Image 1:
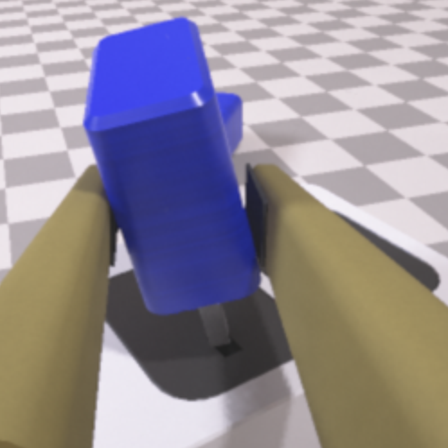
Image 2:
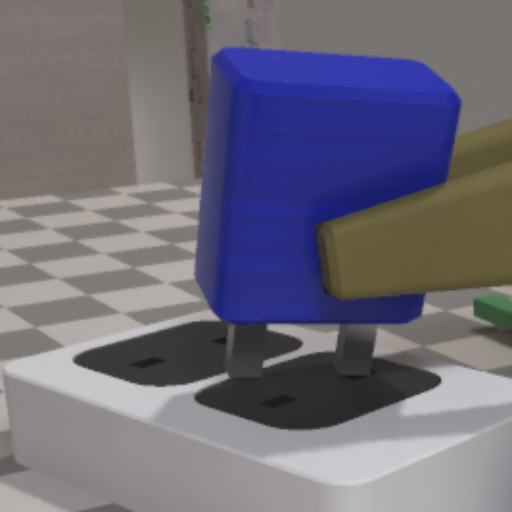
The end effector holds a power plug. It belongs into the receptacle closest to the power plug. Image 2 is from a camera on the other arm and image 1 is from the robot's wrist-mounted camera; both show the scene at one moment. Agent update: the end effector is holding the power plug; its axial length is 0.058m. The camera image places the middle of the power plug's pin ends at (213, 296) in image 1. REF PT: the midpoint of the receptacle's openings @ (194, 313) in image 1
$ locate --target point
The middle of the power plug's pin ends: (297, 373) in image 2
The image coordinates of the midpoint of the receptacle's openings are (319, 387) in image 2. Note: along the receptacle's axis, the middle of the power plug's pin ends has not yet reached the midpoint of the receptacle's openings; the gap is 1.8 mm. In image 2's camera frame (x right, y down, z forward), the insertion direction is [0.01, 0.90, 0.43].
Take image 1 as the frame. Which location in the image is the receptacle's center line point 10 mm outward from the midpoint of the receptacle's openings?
(193, 273)
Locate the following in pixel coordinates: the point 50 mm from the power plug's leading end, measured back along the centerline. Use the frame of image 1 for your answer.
(154, 96)
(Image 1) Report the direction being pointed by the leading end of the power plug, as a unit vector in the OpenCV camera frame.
[0.26, 0.88, 0.39]
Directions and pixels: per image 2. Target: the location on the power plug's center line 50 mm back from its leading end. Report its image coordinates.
(332, 114)
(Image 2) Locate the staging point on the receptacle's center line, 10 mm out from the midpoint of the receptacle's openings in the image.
(317, 336)
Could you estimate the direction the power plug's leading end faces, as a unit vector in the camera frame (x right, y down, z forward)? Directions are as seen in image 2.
[-0.15, 0.81, 0.56]
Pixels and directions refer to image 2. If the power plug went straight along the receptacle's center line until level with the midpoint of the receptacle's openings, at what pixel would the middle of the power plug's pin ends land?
(298, 382)
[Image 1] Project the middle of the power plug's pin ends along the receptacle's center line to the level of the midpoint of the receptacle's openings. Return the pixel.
(213, 303)
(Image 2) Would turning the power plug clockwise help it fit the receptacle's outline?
No.
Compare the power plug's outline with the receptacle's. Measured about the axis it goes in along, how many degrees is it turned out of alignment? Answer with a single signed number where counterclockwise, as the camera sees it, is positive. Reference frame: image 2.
-28 degrees
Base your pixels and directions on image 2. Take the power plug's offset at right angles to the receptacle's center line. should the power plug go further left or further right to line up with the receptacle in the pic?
further right
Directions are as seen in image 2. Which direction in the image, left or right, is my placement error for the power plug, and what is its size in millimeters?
Left, 4.1 mm
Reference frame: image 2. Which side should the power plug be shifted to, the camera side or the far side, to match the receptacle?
The camera side, 3.2 mm.
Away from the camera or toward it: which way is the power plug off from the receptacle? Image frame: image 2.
away
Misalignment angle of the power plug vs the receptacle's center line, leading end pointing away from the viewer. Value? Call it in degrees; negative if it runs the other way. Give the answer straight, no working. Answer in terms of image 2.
10
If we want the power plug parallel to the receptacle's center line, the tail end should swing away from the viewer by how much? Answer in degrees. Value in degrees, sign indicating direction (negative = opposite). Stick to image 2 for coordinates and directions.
10
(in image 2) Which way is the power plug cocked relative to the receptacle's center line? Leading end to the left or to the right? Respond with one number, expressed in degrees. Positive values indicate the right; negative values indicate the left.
-9
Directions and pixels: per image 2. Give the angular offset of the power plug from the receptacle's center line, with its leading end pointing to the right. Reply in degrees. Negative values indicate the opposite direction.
-9
